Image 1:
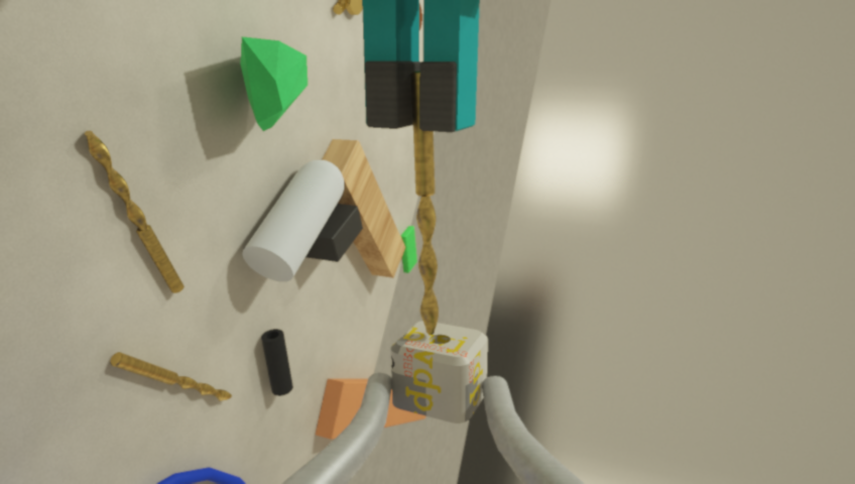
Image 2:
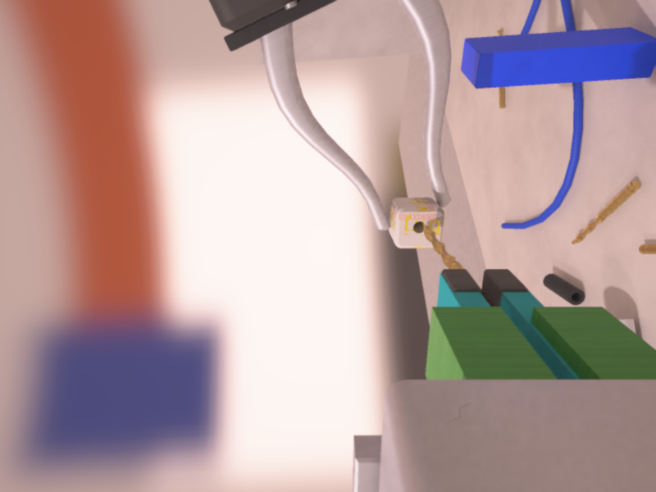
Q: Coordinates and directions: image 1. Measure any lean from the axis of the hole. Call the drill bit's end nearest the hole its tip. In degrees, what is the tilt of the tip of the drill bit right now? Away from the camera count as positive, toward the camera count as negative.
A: -3.6°

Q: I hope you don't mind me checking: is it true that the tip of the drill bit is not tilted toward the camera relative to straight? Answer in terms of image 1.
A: No

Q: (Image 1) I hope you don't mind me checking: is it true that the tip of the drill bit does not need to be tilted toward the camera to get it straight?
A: Yes

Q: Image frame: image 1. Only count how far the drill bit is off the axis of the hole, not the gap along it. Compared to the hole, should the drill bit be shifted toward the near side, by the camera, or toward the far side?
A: Toward the near side, 2 mm.

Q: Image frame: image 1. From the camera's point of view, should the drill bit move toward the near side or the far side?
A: Toward the near side.

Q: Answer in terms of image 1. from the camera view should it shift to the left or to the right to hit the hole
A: to the right

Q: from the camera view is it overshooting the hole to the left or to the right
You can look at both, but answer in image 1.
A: to the left

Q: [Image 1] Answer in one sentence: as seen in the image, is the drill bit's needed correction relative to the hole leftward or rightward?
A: Its needed correction is rightward.
